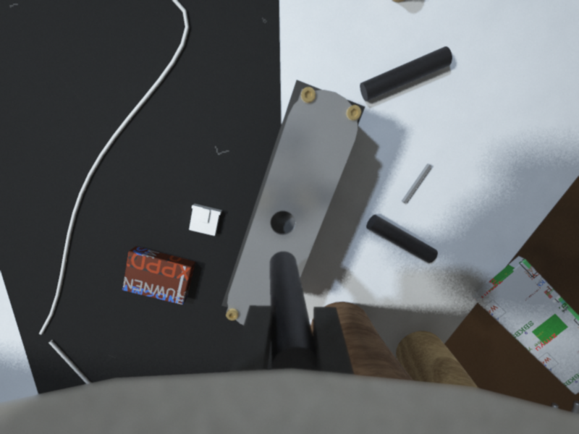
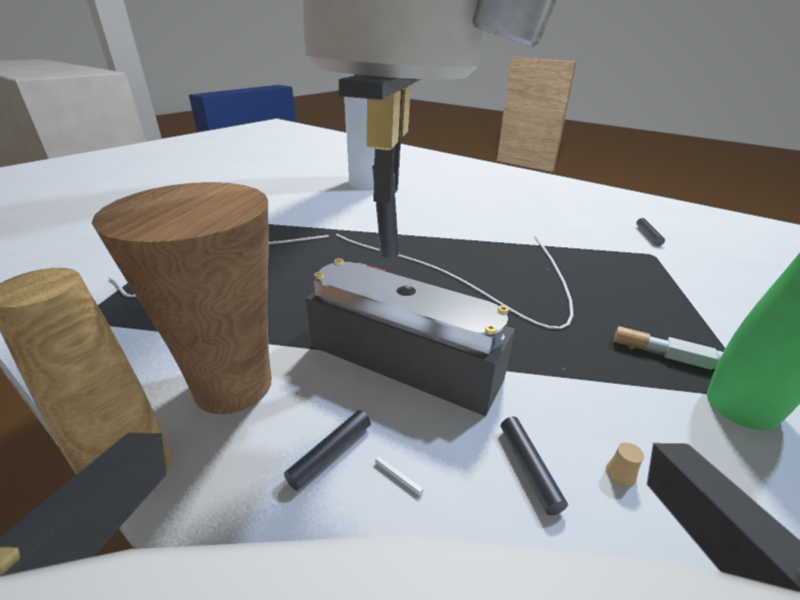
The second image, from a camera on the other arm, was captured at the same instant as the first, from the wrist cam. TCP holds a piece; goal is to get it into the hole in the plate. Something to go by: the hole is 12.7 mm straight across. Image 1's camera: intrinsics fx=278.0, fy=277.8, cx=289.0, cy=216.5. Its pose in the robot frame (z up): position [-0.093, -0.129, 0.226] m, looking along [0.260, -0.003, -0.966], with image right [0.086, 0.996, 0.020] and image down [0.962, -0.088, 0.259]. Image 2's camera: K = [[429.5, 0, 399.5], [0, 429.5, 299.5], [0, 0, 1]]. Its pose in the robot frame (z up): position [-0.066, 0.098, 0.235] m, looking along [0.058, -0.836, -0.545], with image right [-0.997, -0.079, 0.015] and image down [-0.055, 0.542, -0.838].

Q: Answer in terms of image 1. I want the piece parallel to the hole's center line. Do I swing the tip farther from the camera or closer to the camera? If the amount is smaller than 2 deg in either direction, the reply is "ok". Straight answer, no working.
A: Farther
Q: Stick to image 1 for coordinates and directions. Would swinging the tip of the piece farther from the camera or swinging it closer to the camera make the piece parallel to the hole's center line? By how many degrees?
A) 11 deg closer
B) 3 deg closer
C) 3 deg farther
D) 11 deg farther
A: C
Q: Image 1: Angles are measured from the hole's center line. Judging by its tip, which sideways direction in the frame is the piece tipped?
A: Left
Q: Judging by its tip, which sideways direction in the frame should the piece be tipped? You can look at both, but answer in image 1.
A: Right
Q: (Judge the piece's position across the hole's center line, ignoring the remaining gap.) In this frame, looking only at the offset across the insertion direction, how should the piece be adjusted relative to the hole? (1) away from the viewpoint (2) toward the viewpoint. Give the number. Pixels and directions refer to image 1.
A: 2
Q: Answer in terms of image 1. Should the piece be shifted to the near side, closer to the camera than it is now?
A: Yes
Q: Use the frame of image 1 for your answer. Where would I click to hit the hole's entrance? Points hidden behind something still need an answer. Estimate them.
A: x=282, y=223
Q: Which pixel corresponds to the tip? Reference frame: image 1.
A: x=283, y=263
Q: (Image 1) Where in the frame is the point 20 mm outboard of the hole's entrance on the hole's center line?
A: x=282, y=235
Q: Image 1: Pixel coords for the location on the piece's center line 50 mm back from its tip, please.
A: x=294, y=356
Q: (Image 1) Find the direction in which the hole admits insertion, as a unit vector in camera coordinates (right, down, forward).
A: [-0.02, -0.26, 0.97]
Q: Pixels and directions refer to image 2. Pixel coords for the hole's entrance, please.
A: x=406, y=290
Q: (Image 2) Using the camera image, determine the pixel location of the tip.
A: x=389, y=253
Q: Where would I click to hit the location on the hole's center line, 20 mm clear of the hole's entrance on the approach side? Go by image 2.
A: x=406, y=262
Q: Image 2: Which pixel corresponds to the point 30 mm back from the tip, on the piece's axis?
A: x=386, y=206
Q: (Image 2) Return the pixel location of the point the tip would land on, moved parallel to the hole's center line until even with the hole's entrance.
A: x=389, y=289
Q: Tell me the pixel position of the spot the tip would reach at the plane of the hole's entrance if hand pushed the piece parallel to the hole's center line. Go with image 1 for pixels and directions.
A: x=283, y=242
